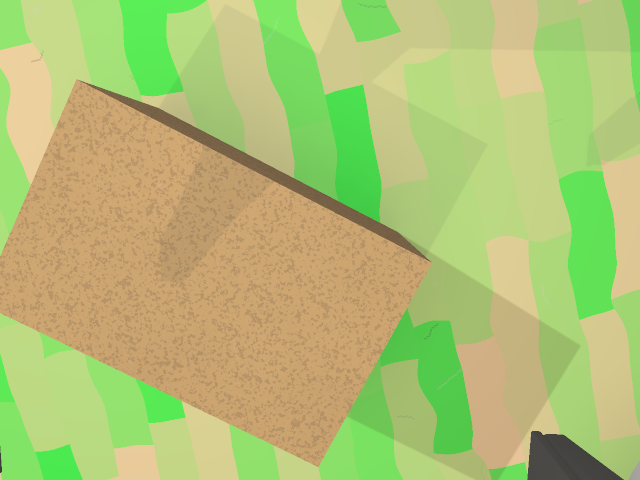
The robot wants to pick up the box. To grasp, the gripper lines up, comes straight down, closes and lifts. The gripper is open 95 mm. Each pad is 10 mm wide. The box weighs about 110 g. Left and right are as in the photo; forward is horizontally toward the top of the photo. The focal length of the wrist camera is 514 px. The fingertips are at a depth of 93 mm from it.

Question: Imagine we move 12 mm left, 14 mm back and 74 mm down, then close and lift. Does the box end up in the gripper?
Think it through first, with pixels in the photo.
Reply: Open fingertips: (109, 363) and (400, 369)
Their height above the table: 37 mm
Way in: clear.
The fingers overlap it by 27 mm from their tips.
They meet a corner or a slope.
That's too steep for friction to hold.
Answer: No.
